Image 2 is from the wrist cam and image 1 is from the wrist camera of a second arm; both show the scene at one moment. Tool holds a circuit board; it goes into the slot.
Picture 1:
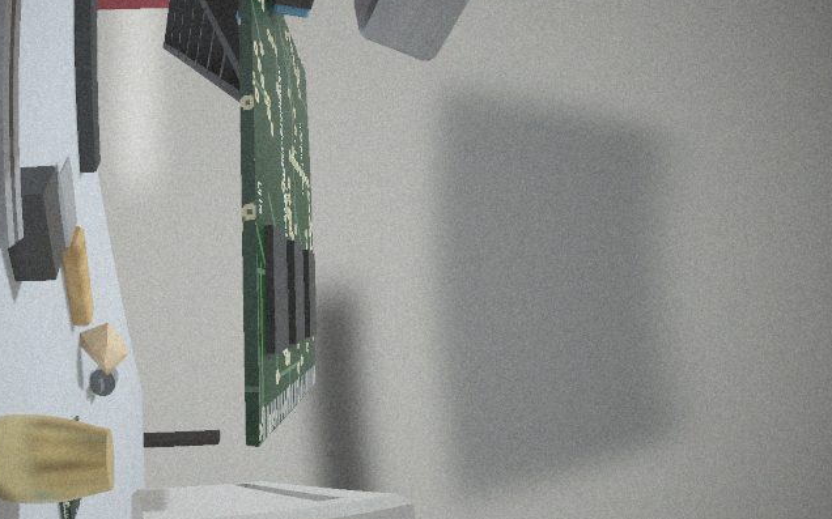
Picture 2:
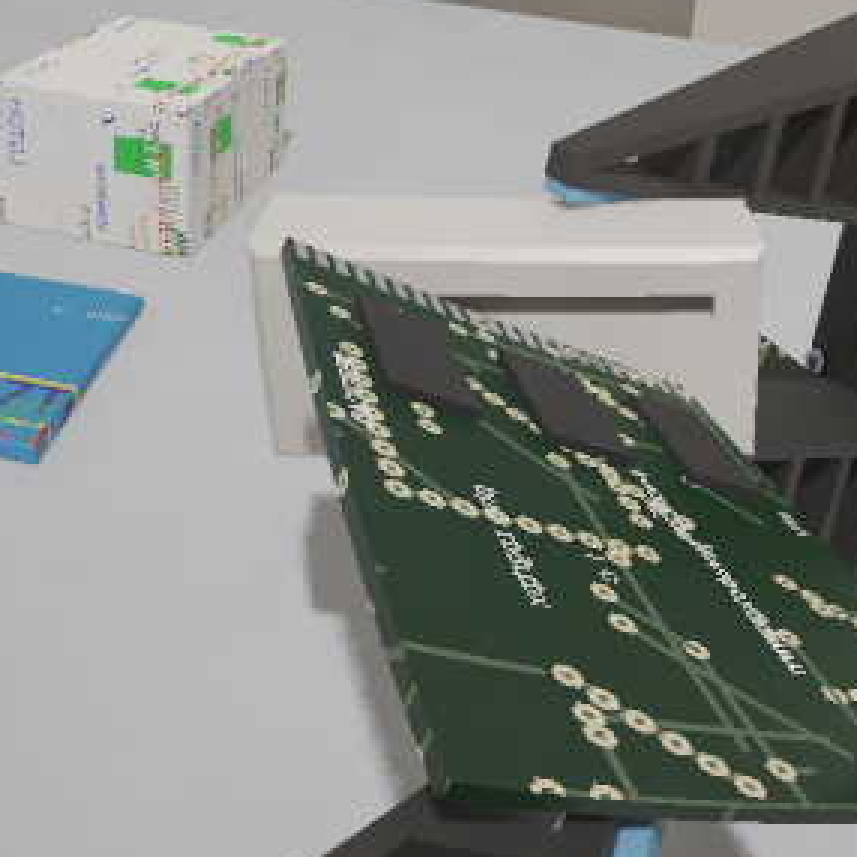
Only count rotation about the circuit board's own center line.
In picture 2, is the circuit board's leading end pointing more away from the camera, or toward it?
away
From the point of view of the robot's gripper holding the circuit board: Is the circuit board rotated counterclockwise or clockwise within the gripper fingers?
clockwise
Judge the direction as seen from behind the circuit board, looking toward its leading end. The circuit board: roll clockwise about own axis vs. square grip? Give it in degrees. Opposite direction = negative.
29
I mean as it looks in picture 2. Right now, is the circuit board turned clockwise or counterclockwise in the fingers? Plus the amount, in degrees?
clockwise, 29°
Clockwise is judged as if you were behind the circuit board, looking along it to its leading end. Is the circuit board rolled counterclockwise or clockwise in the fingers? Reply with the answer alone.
clockwise
